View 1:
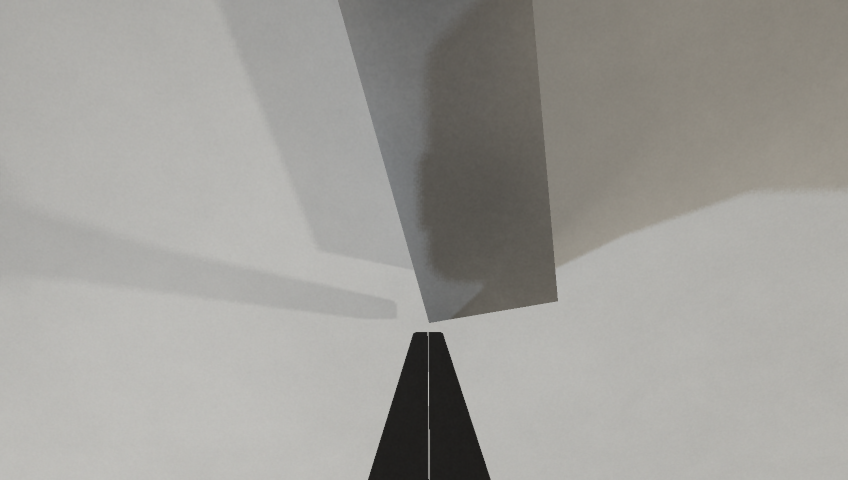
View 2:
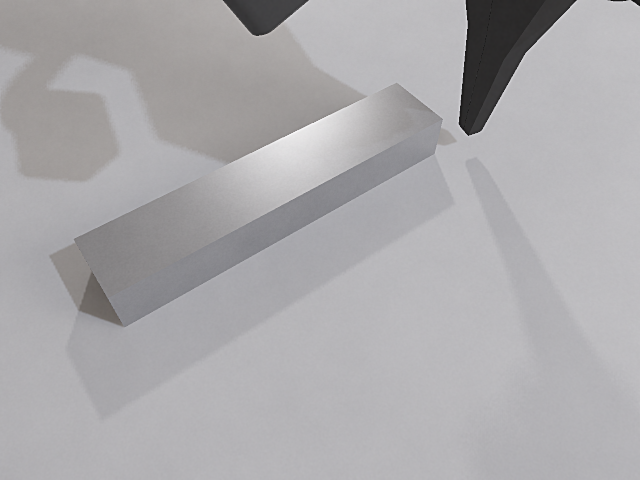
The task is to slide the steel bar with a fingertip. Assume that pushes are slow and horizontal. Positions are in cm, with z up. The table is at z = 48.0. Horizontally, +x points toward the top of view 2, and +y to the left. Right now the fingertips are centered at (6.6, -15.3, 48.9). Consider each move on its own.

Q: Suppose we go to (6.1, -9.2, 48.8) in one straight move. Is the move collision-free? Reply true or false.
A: false

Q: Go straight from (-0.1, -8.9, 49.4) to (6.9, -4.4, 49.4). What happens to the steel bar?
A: It slides, and turns counterclockwise by about 40° (seen from above).

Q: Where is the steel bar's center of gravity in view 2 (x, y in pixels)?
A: (276, 191)

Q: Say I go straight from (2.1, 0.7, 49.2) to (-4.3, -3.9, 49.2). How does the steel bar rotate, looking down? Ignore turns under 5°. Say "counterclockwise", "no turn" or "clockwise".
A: counterclockwise

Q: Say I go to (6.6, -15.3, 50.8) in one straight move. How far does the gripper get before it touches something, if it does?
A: All the way

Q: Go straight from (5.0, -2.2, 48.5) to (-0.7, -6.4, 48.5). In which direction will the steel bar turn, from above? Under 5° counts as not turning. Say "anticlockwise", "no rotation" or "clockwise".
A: anticlockwise

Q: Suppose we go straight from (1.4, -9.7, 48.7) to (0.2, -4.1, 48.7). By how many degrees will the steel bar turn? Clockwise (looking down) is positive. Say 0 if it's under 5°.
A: 10

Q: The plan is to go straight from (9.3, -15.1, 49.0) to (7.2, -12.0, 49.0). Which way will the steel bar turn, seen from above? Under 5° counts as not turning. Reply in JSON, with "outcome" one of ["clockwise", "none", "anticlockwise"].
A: {"outcome": "none"}

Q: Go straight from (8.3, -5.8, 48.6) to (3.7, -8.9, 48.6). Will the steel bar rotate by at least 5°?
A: Yes.

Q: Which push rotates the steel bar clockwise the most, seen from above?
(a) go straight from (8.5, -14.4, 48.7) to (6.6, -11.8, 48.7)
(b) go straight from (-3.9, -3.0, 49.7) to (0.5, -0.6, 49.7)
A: (b)

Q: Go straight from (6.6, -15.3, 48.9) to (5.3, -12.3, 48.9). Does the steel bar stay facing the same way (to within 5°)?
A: Yes.

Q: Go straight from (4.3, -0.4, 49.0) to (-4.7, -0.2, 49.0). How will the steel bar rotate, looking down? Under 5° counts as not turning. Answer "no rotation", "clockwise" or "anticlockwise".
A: anticlockwise

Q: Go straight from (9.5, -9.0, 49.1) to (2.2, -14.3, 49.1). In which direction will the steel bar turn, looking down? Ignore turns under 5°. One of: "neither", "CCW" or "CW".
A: CW

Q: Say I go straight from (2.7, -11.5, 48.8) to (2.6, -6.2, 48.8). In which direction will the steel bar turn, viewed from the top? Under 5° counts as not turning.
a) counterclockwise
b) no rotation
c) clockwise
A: a
